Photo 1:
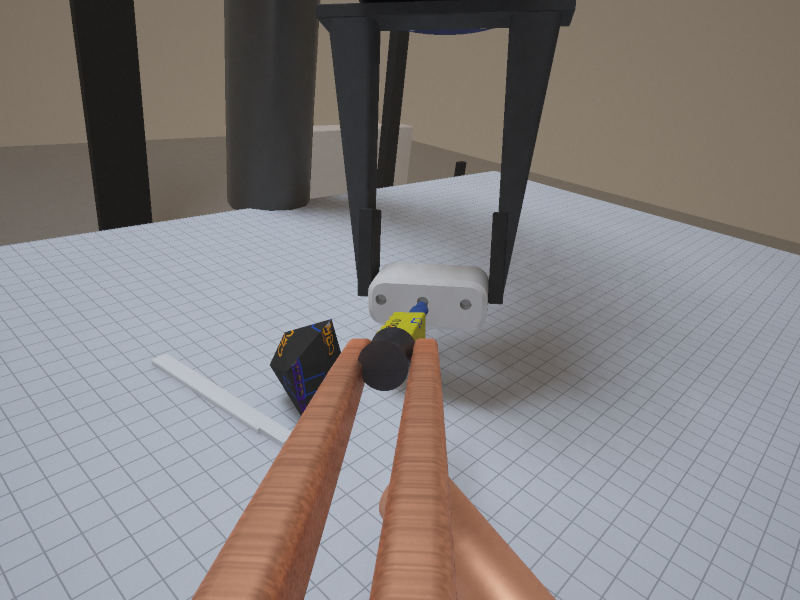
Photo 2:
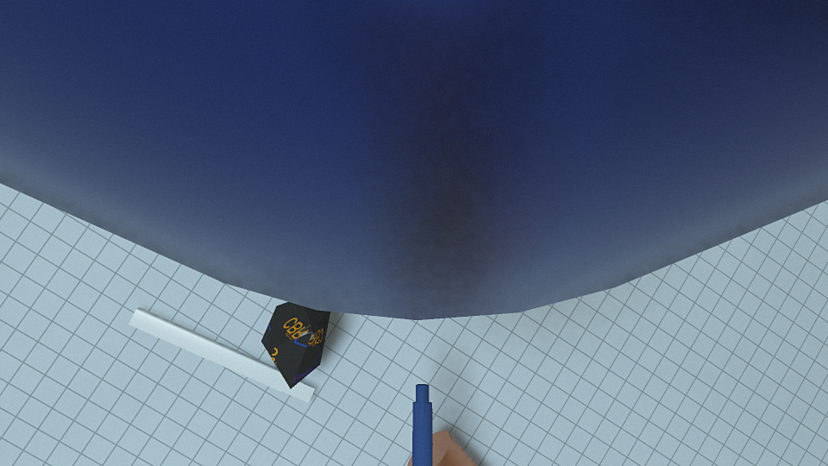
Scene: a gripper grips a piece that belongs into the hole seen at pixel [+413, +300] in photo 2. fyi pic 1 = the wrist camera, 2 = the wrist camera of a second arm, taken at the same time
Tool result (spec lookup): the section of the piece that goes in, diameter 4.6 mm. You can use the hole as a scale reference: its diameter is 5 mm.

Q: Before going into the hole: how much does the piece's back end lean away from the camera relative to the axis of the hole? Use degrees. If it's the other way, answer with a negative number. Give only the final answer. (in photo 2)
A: -9
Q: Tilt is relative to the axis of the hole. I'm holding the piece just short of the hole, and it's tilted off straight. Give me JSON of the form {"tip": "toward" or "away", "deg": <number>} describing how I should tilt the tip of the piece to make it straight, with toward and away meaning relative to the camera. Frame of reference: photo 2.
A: {"tip": "toward", "deg": 9}
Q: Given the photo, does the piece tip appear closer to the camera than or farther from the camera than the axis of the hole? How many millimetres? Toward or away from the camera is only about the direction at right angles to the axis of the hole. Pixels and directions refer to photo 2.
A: closer, 8.3 mm
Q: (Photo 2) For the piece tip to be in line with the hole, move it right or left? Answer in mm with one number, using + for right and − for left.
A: -3.5
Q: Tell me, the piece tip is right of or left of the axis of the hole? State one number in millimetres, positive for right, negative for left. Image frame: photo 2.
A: +3.5
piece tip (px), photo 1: (421, 307)
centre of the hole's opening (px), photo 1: (422, 302)
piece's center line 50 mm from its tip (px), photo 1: (400, 340)
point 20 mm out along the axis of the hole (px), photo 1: (415, 318)
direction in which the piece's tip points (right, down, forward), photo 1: [0.17, -0.18, 0.97]
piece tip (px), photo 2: (422, 384)
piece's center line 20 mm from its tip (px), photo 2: (422, 448)
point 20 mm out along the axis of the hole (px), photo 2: (412, 355)
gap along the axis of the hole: 28.0 mm
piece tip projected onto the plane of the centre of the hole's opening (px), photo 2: (422, 302)
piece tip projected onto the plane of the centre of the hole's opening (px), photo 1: (430, 284)
